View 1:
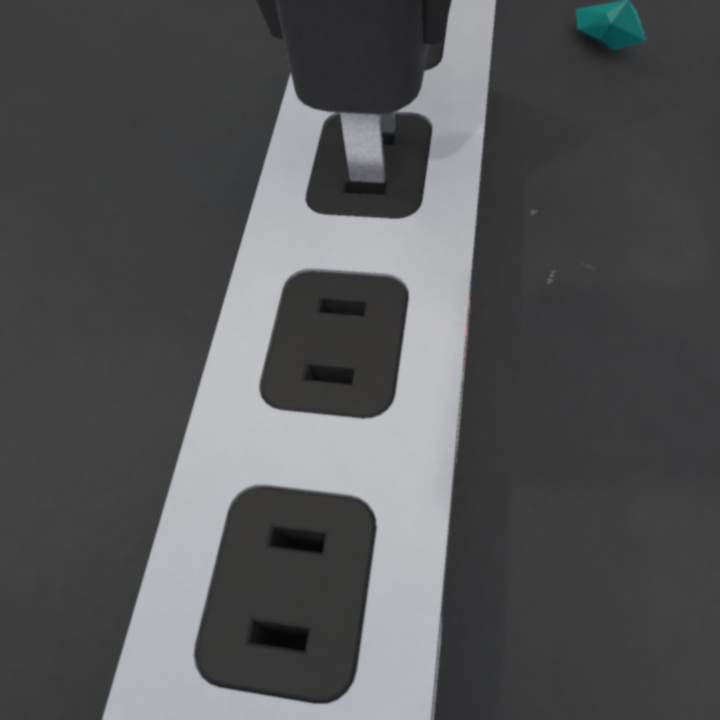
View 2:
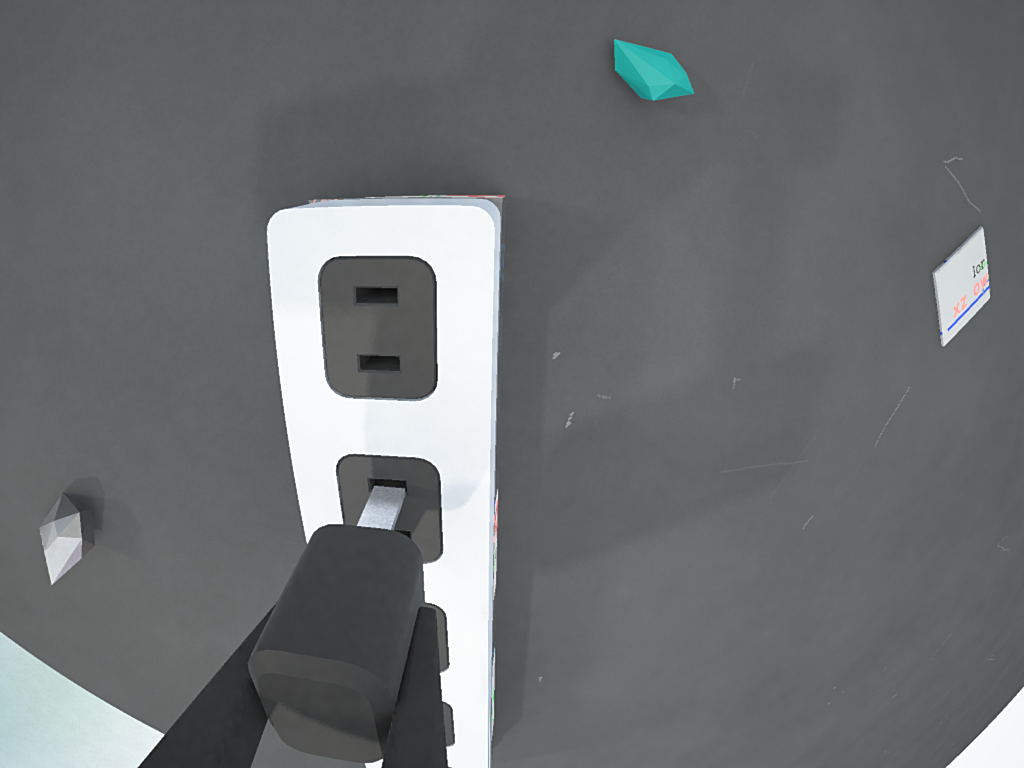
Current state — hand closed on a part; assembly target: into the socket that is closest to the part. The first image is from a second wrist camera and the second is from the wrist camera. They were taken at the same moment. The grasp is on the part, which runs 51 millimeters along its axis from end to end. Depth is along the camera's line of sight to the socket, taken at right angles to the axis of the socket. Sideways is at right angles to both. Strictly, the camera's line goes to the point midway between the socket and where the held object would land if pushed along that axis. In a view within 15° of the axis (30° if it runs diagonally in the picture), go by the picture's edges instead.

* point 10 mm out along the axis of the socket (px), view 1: (365, 119)
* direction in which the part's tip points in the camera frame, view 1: [0.09, 0.48, 0.87]
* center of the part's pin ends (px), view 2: (391, 515)
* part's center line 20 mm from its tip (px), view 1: (364, 62)
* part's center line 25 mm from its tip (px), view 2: (362, 597)
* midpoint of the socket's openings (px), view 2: (390, 512)
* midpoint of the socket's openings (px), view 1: (370, 161)
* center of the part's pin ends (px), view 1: (373, 154)
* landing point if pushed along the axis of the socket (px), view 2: (393, 511)
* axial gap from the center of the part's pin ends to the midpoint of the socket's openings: 1.5 mm
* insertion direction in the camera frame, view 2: [0.03, -0.37, 0.93]
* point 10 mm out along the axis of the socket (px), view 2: (379, 541)
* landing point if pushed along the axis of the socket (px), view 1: (374, 160)
